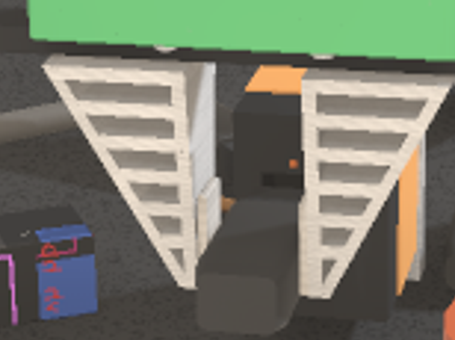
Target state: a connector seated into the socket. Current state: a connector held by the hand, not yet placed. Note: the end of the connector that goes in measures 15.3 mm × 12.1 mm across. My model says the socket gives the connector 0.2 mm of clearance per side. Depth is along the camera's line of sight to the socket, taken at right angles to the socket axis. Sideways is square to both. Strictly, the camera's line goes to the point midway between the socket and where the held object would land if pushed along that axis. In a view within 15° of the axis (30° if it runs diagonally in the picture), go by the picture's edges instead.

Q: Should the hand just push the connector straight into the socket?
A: Yes. It's lined up and straight, so push it straight in.
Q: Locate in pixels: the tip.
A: (286, 210)
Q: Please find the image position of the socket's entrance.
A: (293, 198)
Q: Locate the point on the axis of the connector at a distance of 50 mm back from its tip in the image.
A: (240, 295)
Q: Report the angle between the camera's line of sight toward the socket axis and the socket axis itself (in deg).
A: 24°
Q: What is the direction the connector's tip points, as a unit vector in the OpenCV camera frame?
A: [0.20, -0.36, 0.91]
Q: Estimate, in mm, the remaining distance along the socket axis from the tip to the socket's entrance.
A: 9 mm
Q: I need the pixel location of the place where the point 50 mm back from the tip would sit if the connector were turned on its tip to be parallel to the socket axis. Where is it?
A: (240, 295)
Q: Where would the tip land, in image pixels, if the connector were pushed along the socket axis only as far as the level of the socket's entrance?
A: (293, 197)
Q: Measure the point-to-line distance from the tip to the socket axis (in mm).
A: 0 mm
